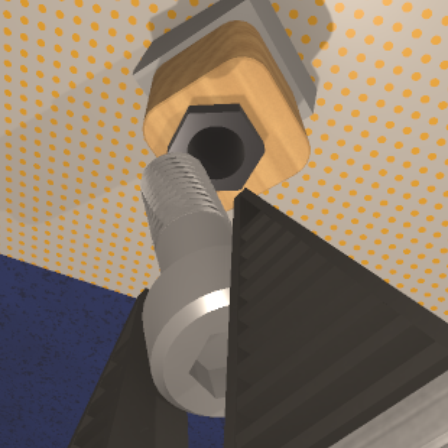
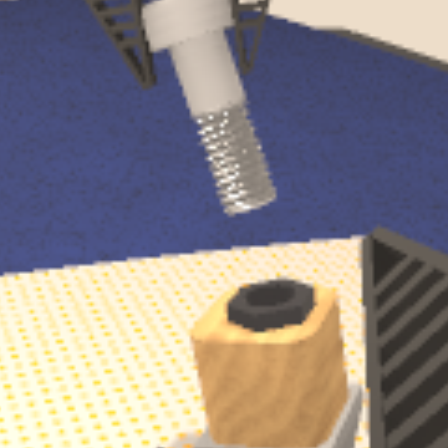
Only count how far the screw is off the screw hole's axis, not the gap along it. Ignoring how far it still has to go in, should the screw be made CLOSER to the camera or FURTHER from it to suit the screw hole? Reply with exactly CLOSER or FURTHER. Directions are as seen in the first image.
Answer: FURTHER

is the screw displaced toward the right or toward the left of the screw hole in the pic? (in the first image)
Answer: toward the left

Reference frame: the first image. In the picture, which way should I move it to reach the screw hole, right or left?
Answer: right

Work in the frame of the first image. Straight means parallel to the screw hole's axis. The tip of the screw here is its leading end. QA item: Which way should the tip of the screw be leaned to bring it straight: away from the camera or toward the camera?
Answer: The tip should be leaned 4° toward the camera.

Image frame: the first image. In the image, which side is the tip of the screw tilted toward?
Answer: Left

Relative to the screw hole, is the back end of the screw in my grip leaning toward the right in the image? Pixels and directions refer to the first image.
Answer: Yes

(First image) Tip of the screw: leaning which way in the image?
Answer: Left
